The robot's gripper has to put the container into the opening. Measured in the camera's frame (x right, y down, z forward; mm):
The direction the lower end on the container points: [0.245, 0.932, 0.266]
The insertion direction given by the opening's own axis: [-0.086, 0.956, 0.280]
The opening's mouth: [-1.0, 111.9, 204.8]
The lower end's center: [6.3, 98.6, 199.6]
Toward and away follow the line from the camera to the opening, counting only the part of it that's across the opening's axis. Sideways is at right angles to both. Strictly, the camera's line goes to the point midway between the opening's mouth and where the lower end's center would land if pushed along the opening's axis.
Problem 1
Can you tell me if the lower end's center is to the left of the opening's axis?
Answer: no
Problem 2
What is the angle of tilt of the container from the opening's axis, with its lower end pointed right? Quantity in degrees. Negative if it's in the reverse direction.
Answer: 19
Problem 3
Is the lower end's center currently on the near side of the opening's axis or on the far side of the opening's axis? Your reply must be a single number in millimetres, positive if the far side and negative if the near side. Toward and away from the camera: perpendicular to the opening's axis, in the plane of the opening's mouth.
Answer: -1
